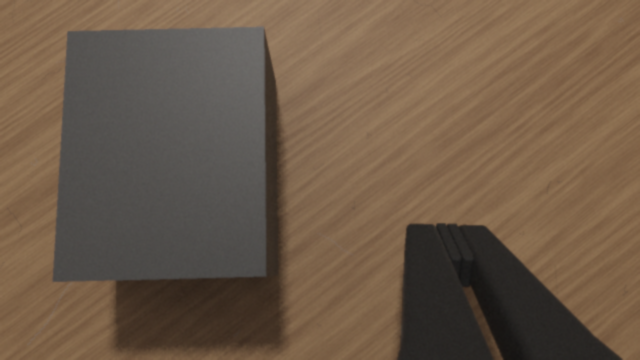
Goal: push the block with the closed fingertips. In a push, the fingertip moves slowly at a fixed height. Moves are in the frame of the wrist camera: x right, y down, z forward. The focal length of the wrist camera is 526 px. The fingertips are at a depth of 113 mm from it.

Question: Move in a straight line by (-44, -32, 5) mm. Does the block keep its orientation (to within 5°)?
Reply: No.
